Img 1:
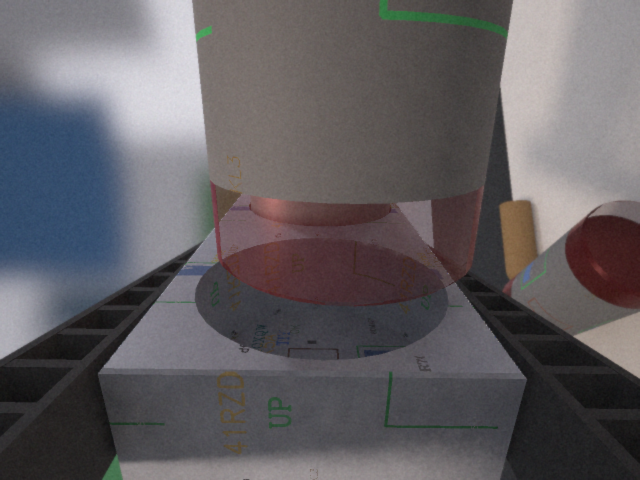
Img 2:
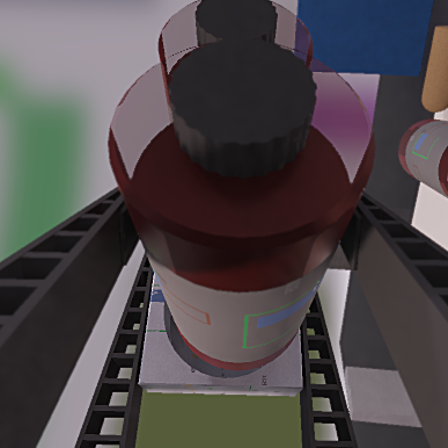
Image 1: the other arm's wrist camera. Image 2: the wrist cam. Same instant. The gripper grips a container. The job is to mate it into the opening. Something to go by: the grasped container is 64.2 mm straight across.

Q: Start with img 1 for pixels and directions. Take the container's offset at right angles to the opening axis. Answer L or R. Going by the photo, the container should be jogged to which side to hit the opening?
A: L
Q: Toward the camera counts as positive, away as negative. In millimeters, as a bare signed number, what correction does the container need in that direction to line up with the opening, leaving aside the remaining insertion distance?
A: 1
